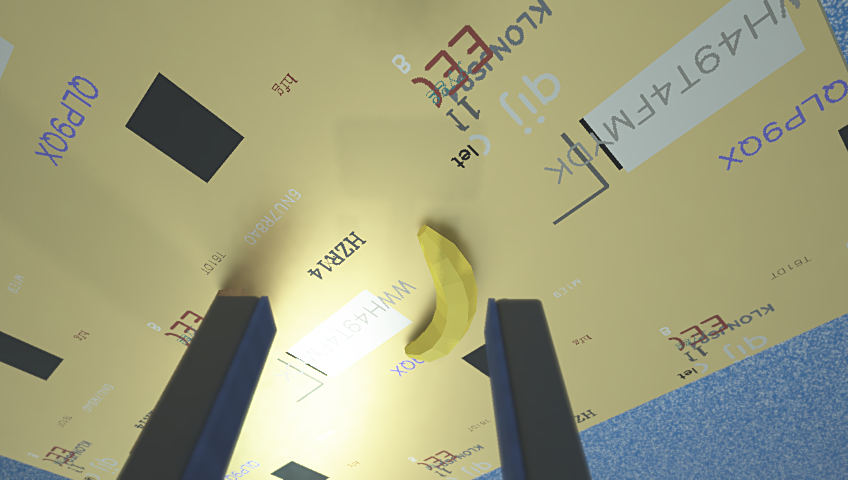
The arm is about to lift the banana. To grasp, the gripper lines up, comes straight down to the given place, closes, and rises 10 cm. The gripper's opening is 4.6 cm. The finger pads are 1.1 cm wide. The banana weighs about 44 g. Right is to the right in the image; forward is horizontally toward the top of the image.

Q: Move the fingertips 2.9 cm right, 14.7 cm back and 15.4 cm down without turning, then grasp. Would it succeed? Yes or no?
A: Yes

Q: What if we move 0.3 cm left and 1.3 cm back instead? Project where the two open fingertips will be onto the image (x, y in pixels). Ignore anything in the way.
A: (272, 352) and (468, 354)

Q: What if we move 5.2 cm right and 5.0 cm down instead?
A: (487, 195) and (638, 196)

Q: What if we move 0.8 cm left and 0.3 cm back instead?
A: (240, 323) and (448, 325)

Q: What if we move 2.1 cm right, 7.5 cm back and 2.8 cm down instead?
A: (391, 403) and (517, 404)
